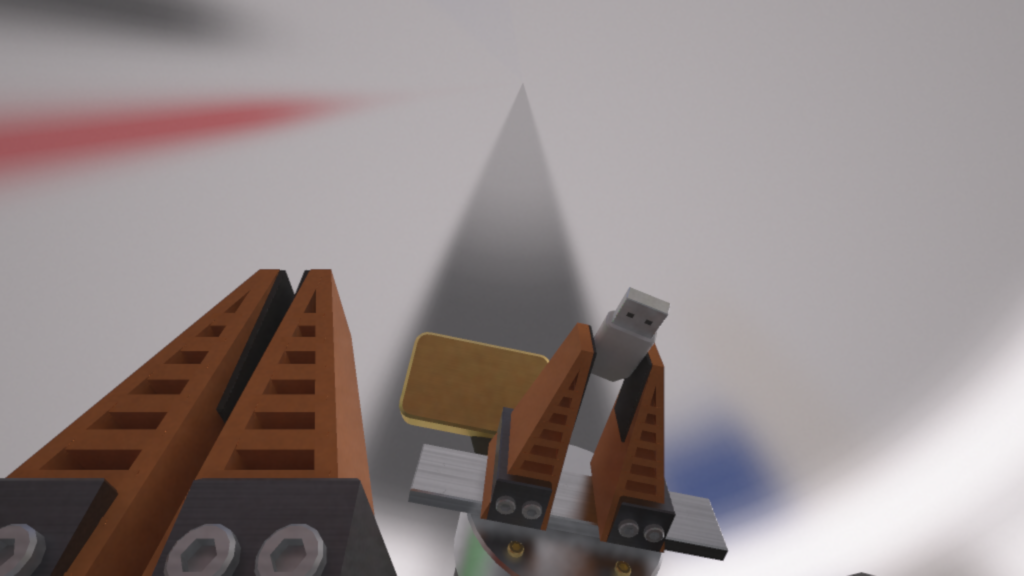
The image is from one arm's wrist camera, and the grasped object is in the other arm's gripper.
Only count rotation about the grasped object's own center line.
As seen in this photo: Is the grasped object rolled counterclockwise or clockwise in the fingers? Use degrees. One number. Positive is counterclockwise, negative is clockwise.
-11

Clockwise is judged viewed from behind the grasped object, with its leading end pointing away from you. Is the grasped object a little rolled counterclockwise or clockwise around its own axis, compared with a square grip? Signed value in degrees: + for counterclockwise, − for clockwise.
11

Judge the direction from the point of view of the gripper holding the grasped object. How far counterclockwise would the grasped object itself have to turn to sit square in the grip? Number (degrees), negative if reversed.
-11
